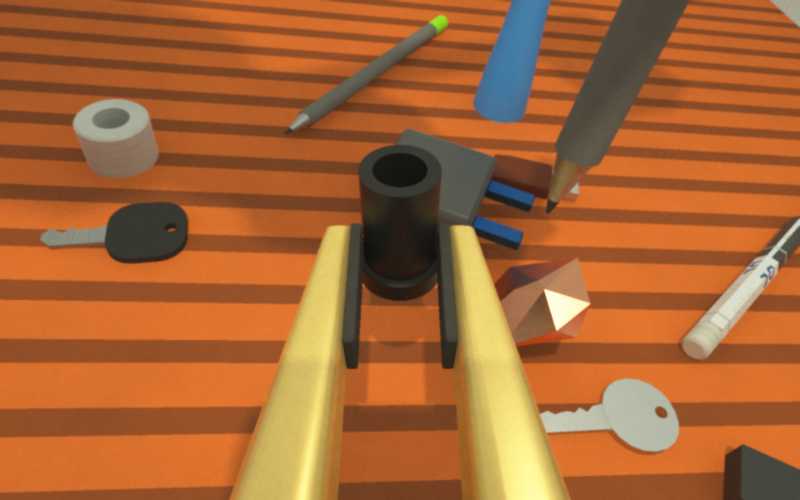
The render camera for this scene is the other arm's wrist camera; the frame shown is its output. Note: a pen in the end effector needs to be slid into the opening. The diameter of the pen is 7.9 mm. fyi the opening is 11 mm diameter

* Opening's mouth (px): (400, 169)
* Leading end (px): (547, 212)
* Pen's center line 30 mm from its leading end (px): (626, 56)
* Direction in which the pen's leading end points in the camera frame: [-0.19, 0.69, 0.70]
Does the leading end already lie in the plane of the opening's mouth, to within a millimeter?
Yes
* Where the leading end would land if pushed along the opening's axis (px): (547, 213)
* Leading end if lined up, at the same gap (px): (400, 168)
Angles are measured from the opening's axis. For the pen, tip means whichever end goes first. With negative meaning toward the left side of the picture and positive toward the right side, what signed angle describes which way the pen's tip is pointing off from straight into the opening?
-10°
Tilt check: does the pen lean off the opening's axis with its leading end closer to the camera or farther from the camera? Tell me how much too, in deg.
Closer, 3°
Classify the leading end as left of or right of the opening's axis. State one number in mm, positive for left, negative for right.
-28.5
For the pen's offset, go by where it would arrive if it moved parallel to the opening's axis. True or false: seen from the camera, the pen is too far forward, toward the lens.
True
